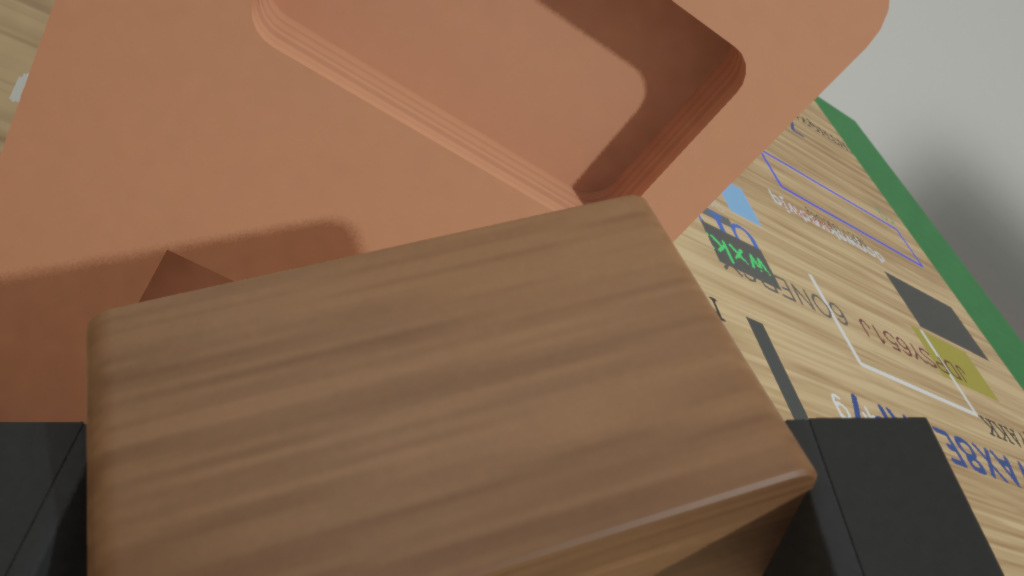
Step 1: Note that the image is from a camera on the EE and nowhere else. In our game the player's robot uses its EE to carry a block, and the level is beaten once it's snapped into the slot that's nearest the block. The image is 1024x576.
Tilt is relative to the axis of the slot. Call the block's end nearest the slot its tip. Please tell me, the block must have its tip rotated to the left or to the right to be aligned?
To the right.

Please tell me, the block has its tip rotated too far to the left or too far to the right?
Too far to the left.

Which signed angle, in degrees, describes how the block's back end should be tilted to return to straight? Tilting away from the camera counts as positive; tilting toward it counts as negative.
-7.5°

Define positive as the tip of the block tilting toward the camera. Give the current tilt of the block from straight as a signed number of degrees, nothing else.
7.5

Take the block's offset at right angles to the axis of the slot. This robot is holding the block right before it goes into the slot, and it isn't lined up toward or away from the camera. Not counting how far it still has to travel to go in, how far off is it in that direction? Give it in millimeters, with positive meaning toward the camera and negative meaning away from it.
-19.6 mm

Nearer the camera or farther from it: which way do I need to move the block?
Nearer the camera.

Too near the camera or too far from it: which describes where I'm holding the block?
Too far from it.

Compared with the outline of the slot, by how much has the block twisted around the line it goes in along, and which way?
Anticlockwise, 35.1°.

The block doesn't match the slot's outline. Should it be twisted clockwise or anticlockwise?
clockwise

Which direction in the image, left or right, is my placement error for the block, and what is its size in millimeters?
Left, 9.4 mm

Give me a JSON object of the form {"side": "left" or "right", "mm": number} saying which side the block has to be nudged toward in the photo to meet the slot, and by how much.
{"side": "right", "mm": 9.4}
